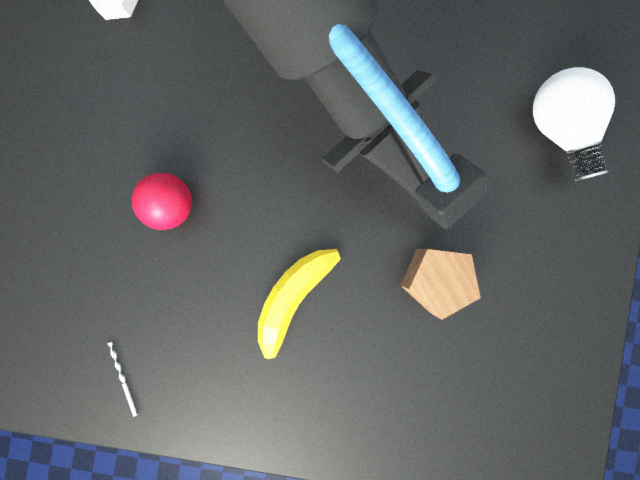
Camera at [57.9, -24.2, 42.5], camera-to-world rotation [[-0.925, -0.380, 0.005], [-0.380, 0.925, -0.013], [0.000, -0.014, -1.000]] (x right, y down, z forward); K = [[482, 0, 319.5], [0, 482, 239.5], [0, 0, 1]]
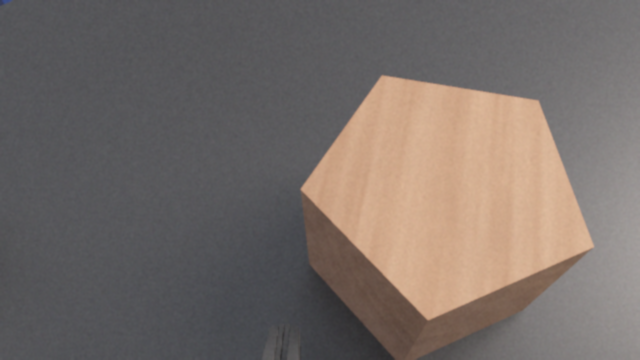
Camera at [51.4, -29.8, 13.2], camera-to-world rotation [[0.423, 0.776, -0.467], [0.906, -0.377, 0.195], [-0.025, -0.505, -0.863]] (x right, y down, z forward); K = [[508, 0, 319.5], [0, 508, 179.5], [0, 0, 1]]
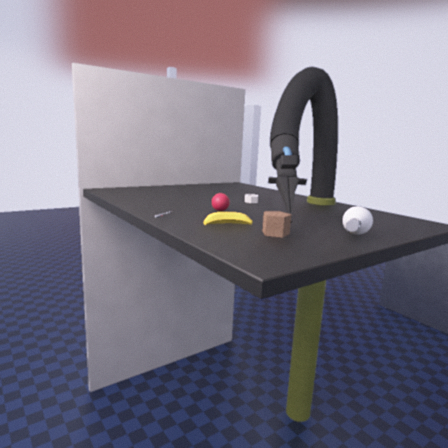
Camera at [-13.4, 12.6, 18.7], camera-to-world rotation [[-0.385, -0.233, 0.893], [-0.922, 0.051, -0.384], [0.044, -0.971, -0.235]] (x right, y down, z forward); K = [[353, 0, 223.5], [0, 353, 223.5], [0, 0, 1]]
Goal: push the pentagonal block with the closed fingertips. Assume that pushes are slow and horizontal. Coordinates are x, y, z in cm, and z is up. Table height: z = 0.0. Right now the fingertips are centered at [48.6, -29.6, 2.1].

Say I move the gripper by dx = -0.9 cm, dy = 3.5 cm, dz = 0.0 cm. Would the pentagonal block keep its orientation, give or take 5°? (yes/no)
yes
